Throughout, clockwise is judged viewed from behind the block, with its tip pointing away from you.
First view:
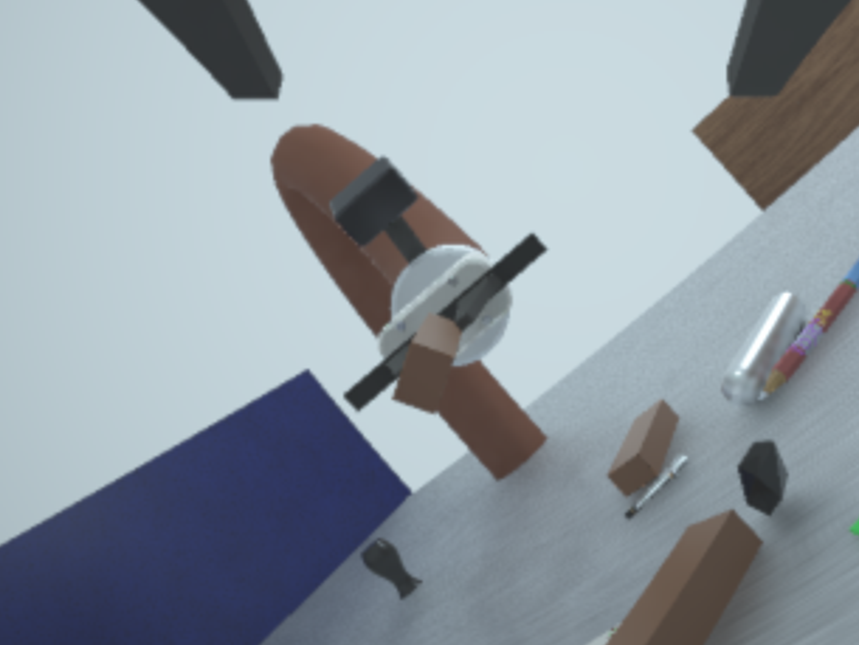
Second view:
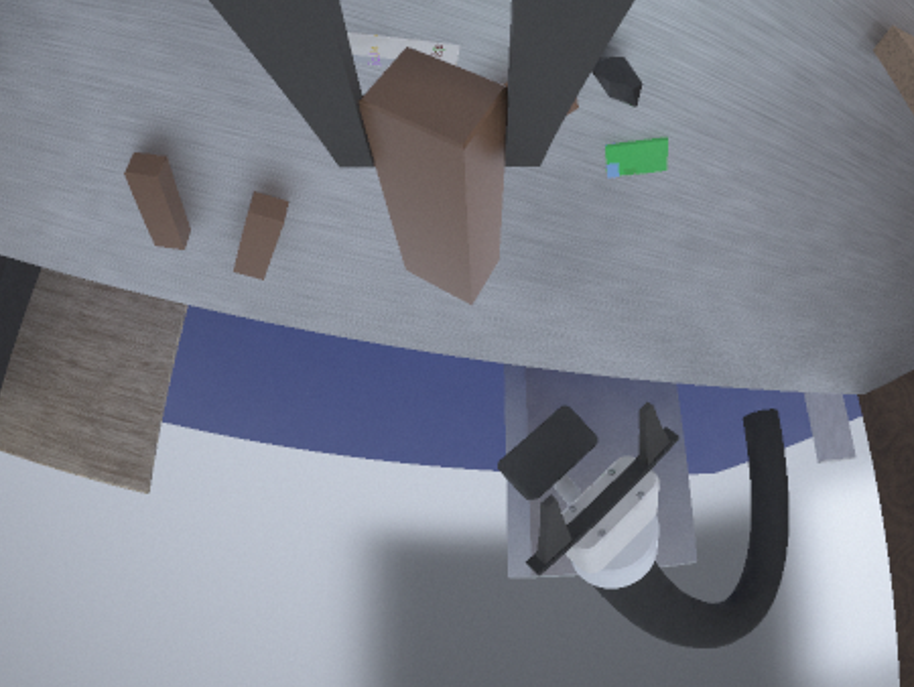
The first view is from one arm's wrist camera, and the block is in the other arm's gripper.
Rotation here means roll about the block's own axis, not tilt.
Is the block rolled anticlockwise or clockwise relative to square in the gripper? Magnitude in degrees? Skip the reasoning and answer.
Clockwise, 29 degrees
